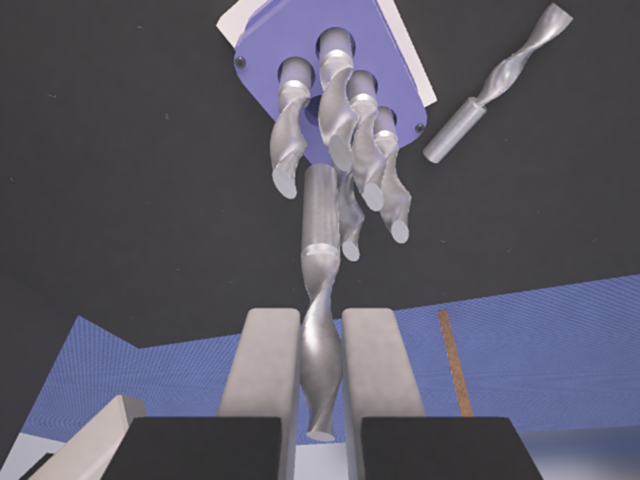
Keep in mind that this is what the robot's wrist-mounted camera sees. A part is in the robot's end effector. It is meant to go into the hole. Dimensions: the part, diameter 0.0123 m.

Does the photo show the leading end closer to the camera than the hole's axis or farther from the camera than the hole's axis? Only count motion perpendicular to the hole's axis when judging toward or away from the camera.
farther
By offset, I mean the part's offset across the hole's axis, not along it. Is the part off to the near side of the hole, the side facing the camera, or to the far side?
far
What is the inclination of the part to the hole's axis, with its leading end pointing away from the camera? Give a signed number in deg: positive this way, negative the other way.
-1
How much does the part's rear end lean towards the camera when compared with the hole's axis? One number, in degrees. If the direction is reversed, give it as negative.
-1
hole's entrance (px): (322, 111)
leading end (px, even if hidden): (320, 174)
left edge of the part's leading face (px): (307, 173)
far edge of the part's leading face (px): (320, 183)
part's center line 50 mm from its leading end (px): (320, 284)
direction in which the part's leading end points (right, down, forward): [0.00, -0.78, 0.63]
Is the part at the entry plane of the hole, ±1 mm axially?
no
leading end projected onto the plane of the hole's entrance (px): (321, 118)
